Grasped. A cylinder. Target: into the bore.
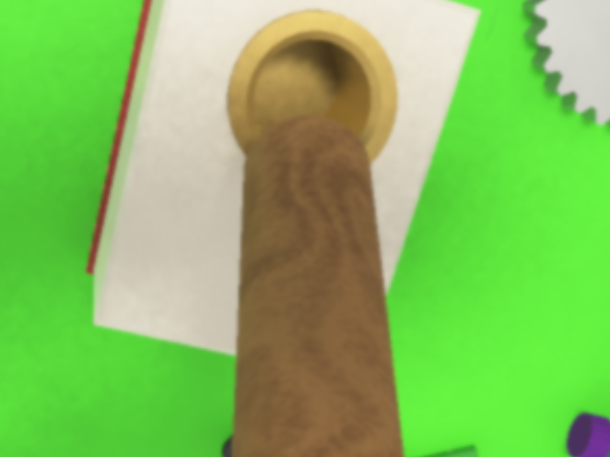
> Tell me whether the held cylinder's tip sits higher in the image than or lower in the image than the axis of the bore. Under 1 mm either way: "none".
lower
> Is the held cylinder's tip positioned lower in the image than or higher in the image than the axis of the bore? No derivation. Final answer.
lower
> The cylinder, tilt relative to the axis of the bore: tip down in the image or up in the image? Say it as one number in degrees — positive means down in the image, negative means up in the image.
-18
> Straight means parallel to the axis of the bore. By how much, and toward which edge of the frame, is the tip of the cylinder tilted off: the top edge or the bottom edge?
18° toward the top edge
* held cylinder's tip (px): (307, 175)
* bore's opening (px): (314, 104)
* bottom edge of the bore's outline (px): (313, 165)
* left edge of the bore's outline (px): (254, 105)
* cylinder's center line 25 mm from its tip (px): (310, 255)
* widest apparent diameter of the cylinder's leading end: 128 px
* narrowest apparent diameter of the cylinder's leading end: 114 px
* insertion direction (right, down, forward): [-0.15, -0.45, 0.88]
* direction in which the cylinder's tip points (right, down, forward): [-0.01, -0.71, 0.71]
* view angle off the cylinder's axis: 30 degrees
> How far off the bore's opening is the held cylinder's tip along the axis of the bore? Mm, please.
Hard to tell from nearly end-on: probably 9 to 32 mm. A side view would settle it.
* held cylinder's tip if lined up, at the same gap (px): (335, 123)
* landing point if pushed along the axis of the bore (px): (288, 152)
